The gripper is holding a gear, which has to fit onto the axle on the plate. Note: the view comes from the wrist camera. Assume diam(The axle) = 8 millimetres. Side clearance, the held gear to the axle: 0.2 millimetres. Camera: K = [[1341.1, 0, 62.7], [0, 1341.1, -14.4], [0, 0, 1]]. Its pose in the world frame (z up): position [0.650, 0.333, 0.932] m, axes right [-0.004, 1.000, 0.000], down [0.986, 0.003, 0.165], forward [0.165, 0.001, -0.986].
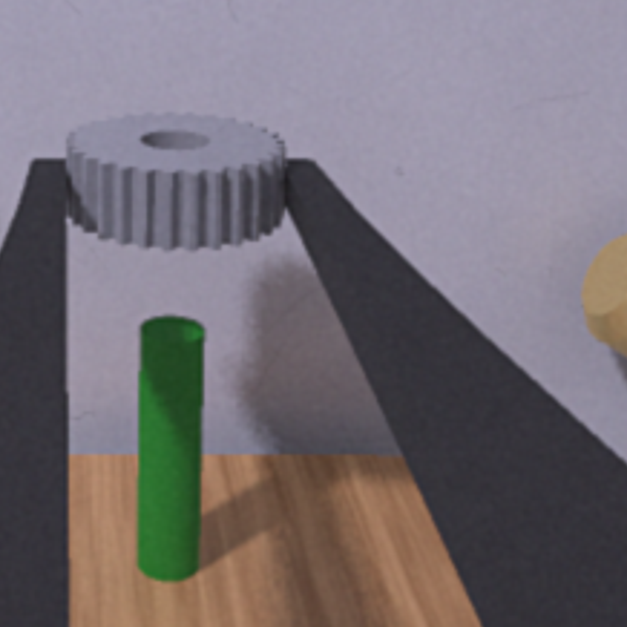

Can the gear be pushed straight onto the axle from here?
Yes. It's lined up and straight, so guide it straight on.

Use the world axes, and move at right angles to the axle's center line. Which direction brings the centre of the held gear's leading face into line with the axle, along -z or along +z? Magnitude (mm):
0 mm

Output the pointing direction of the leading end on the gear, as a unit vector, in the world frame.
[1.00, 0.00, 0.00]

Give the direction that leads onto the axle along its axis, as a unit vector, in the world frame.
[1.00, 0.00, 0.00]
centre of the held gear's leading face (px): [174, 212]
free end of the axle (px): [172, 328]
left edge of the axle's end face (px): [139, 327]
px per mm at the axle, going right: 8.3
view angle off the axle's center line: 66 deg
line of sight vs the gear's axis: 71 deg
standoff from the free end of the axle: 15 mm
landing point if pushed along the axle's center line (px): [172, 328]
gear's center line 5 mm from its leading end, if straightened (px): [174, 172]
